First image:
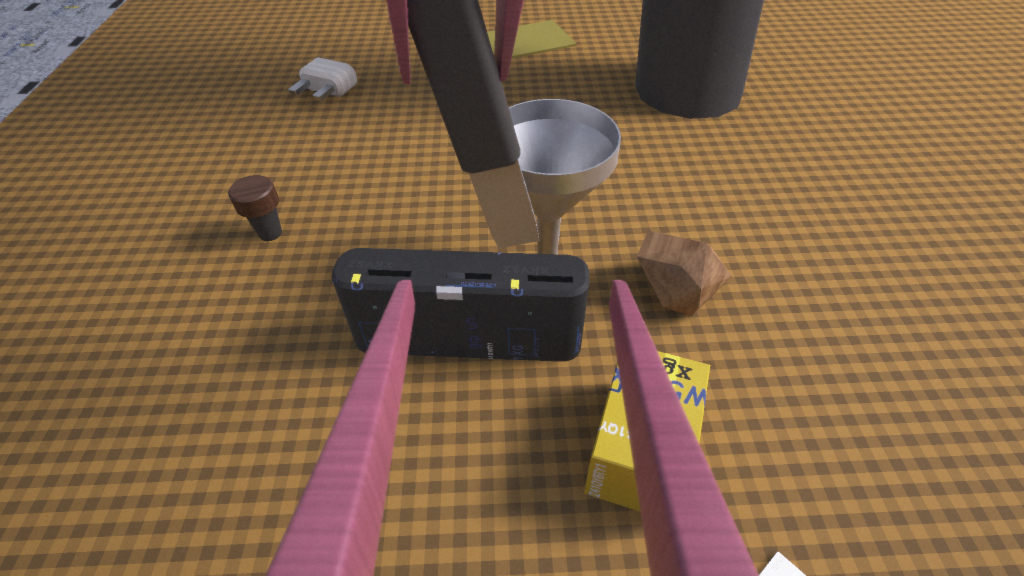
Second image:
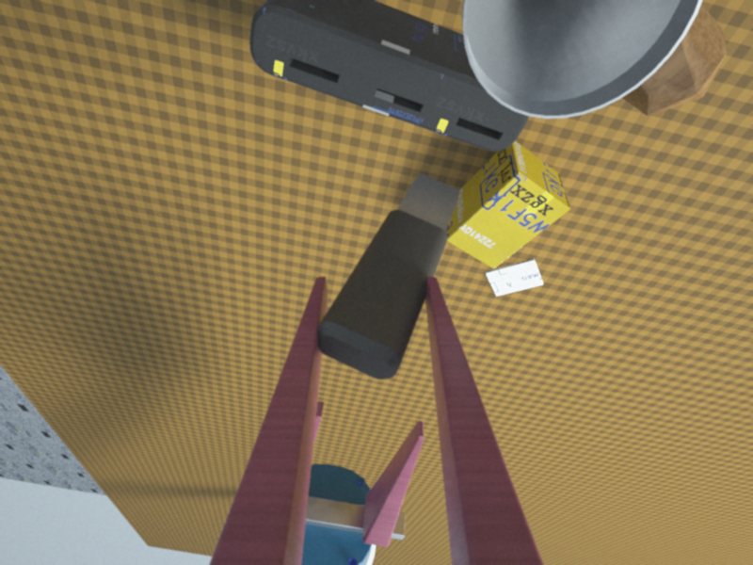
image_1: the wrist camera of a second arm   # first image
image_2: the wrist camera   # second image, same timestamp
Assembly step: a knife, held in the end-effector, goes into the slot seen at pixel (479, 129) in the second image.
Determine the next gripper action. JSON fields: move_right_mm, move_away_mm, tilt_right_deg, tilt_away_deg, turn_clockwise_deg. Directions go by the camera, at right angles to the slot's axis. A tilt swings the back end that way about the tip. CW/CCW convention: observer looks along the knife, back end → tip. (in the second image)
{"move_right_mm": 15.9, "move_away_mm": -3.8, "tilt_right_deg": 11, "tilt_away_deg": 10, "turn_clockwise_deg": 2}
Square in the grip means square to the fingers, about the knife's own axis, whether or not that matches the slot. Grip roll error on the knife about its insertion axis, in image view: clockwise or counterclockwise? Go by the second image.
clockwise
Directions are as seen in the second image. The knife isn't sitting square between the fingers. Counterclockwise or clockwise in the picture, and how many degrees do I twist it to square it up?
Counterclockwise, 17°
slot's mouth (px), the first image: (550, 278)
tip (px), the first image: (518, 244)
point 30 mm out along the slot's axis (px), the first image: (552, 224)
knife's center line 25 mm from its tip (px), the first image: (500, 188)
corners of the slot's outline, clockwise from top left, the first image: (527, 275), (573, 276), (573, 282), (527, 281)
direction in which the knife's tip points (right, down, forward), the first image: [0.26, 0.71, 0.66]
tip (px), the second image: (439, 182)
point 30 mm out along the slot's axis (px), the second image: (484, 170)
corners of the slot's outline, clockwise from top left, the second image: (459, 117), (503, 133), (499, 140), (455, 125)
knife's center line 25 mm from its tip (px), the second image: (423, 215)
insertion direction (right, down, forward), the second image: [0.10, -0.72, 0.68]
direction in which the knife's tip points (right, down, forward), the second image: [0.31, -0.59, 0.74]
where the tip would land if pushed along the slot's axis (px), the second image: (440, 142)
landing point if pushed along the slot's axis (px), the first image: (519, 297)
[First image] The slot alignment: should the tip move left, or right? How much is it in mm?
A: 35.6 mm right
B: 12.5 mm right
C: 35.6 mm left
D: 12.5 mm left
B
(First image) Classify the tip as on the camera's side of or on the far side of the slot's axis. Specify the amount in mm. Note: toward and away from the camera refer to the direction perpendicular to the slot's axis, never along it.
10.5 mm to the camera's side
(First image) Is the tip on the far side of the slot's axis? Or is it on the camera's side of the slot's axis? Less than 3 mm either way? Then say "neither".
camera's side
